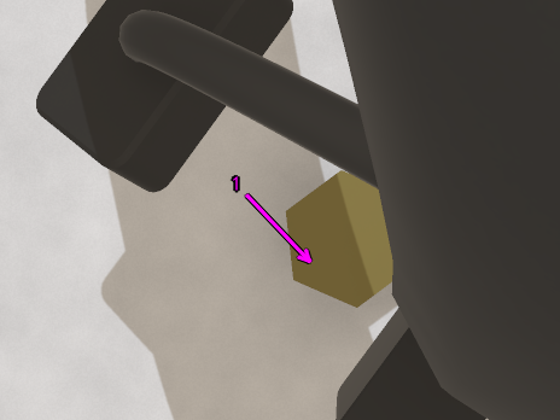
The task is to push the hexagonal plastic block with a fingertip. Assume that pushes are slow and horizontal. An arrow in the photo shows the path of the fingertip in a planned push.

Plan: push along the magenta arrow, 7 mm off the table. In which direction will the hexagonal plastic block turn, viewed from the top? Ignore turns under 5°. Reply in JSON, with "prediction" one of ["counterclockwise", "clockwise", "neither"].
{"prediction": "counterclockwise"}
